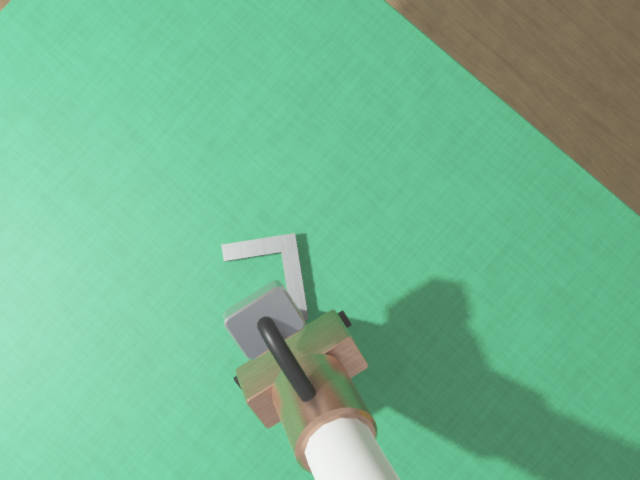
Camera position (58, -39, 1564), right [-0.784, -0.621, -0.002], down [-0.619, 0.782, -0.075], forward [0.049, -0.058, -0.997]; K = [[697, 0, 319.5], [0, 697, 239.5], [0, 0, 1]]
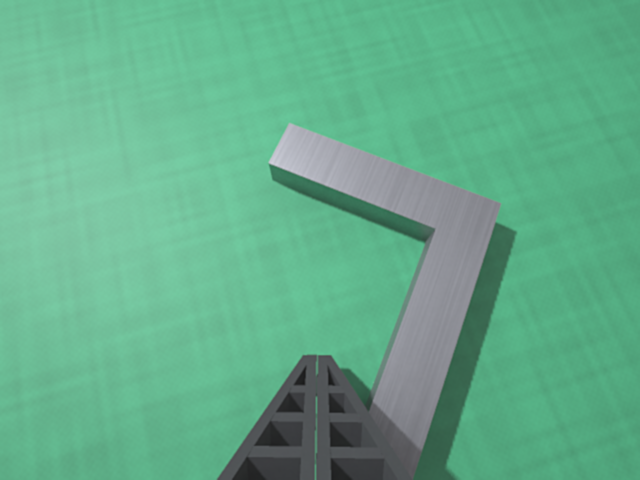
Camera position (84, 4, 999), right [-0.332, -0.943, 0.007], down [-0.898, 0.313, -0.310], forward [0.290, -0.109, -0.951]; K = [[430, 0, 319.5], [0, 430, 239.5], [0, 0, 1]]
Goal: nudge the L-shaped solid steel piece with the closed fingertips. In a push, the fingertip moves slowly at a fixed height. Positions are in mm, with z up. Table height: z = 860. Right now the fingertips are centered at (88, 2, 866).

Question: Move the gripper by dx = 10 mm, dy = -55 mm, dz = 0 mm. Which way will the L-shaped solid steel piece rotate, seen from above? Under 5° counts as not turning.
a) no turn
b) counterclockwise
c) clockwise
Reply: b

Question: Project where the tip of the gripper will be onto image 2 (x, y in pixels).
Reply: (468, 273)

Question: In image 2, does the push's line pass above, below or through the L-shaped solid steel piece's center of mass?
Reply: Below it
